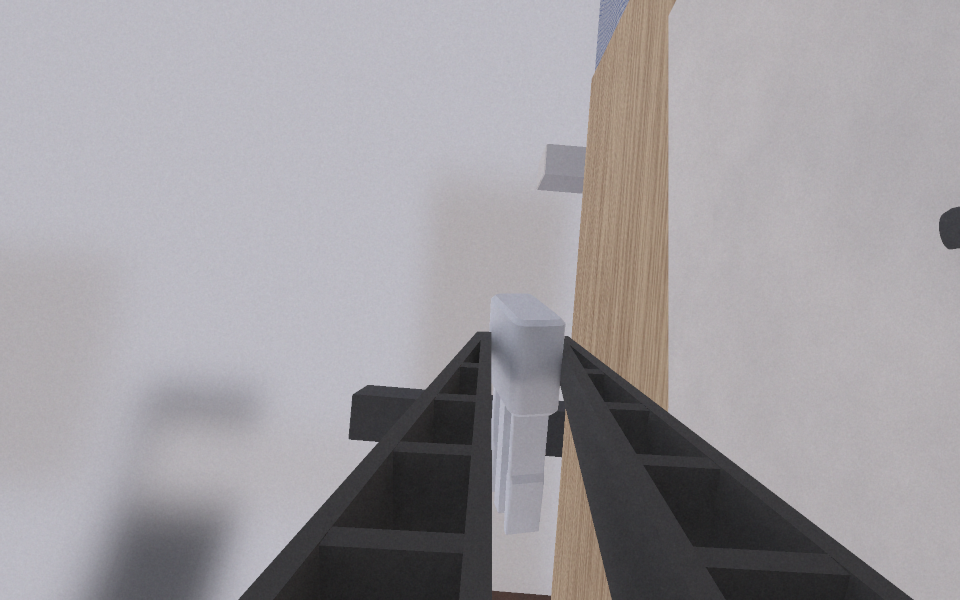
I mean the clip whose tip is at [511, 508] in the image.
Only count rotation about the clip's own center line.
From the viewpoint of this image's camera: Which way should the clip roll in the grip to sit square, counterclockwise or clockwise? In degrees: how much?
clockwise, 14°

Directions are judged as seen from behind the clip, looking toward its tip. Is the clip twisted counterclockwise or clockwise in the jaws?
counterclockwise

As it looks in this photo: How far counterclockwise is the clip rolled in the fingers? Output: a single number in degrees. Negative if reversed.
14

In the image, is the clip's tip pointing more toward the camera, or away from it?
away
